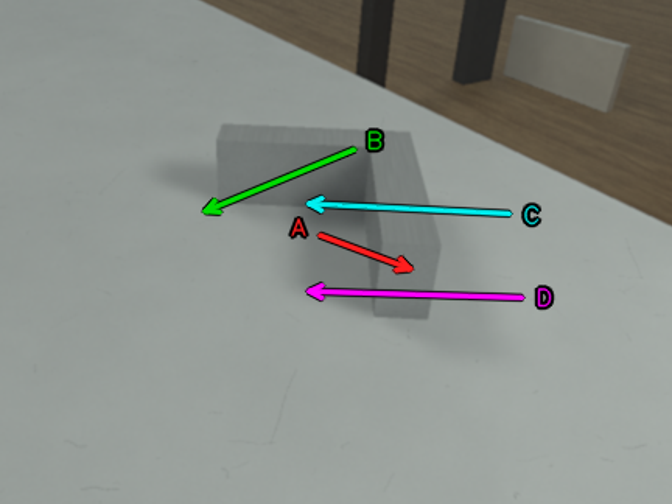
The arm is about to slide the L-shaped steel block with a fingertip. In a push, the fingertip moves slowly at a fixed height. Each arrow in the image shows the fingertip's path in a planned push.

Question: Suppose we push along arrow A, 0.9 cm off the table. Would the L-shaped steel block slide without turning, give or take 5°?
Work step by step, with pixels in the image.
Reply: The push goes from (320, 235) to (409, 268).
In the image, it goes mostly right.
The center of mass is at (349, 192). Projected to the push's height, it's at (347, 206).
The push's line passes below the center of mass.
Pushing right, below the center of mass, turns it counterclockwise.
Answer: No
